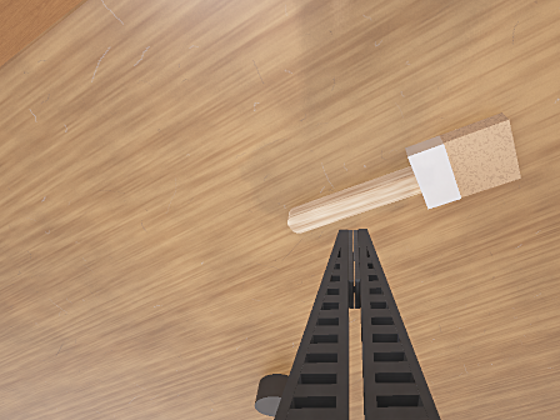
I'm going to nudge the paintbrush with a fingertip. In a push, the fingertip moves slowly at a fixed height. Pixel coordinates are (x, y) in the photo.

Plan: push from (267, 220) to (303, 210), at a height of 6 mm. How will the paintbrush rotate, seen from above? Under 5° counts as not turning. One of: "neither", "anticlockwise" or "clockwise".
neither
